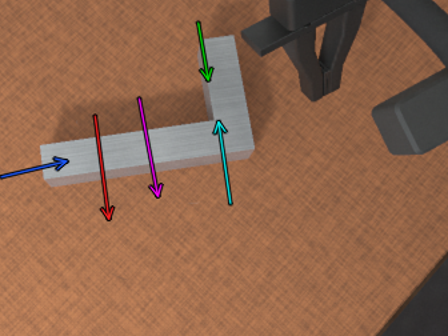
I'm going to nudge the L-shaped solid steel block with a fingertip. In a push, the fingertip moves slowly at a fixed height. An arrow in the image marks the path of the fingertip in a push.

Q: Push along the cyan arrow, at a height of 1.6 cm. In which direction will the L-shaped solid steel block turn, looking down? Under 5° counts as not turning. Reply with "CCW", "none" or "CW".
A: CCW
